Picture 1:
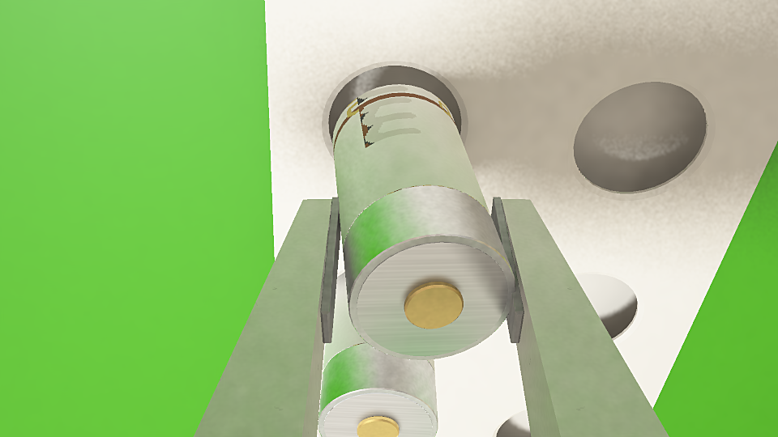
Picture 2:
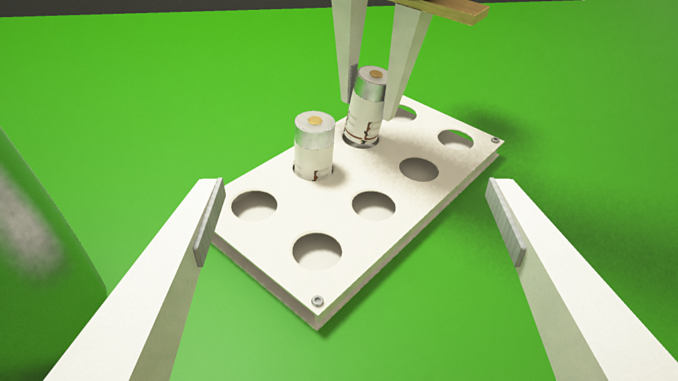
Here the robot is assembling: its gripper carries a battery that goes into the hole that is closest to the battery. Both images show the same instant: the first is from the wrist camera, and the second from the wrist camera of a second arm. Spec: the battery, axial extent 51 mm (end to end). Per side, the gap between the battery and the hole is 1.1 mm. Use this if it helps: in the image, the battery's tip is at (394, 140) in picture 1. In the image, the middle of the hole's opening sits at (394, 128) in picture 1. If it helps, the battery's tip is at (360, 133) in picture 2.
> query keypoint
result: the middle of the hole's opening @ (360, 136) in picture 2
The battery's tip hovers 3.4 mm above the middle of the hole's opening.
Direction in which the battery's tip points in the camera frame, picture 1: [-0.11, -0.58, 0.80]
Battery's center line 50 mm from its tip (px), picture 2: (376, 74)
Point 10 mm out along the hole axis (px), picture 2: (362, 125)
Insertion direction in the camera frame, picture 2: [-0.07, 0.75, 0.66]
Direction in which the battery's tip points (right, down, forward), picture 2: [-0.18, 0.71, 0.68]
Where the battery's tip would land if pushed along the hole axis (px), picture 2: (360, 137)
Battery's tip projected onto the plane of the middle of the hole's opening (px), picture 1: (394, 132)

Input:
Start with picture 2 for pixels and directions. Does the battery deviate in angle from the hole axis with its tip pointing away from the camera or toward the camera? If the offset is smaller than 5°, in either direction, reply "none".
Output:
none

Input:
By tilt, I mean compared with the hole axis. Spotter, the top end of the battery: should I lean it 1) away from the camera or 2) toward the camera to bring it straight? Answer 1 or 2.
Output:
1

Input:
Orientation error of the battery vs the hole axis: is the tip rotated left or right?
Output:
Left

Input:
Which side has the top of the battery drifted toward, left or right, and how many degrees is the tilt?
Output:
Right, 6°

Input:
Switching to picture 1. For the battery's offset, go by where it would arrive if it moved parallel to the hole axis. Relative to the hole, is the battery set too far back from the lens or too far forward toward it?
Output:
Too far back from the lens, 1 mm.

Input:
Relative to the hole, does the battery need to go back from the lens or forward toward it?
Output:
Forward toward the lens, 1 mm.

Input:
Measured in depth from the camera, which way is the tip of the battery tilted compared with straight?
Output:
Away from the camera

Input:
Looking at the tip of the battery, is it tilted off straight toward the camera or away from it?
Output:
Away
